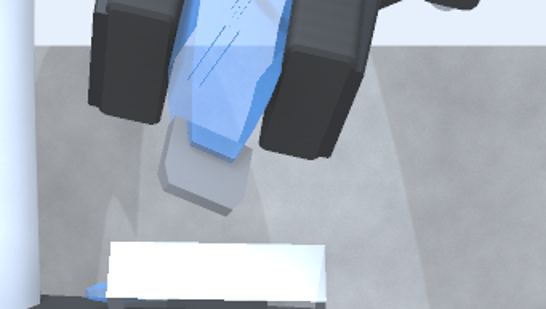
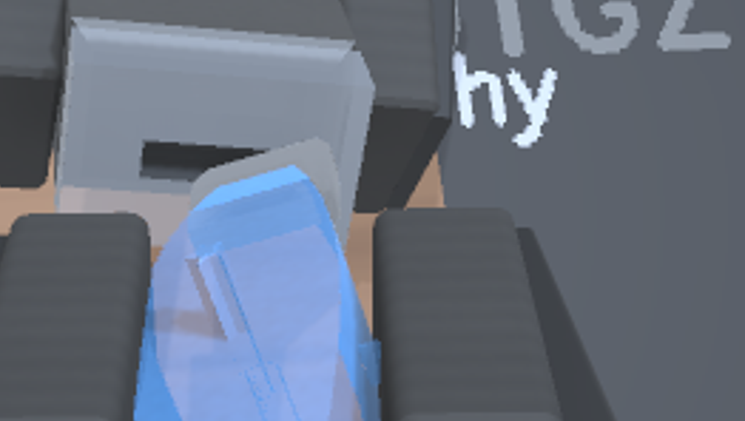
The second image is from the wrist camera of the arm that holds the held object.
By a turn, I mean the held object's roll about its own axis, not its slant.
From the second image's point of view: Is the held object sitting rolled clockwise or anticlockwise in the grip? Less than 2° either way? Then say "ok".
Anticlockwise
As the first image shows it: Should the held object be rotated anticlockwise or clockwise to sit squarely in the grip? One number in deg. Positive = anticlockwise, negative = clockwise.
+17
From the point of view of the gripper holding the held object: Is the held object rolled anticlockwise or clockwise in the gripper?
Anticlockwise
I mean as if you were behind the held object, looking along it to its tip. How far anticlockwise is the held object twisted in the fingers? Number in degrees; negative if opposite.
+17
